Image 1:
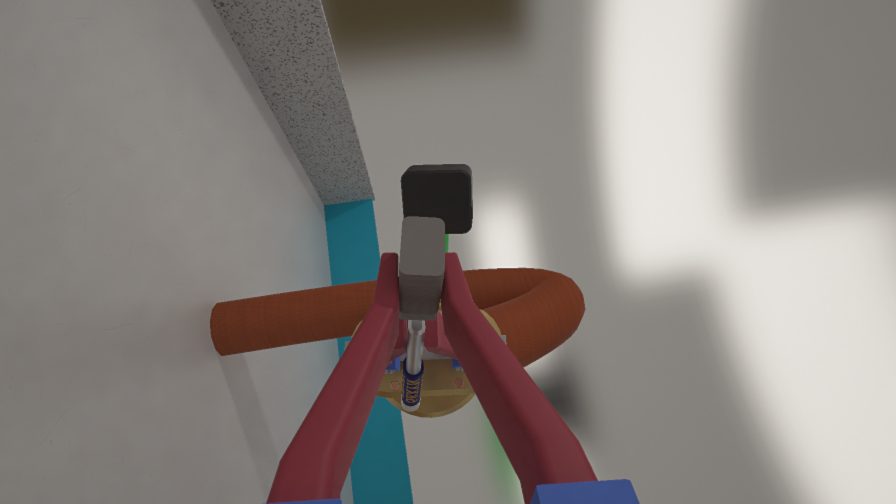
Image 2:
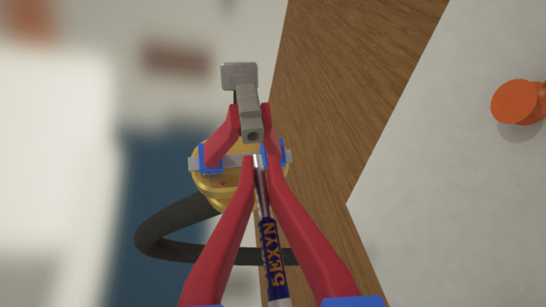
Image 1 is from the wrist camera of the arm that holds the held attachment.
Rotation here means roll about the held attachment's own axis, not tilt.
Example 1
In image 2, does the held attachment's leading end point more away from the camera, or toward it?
toward
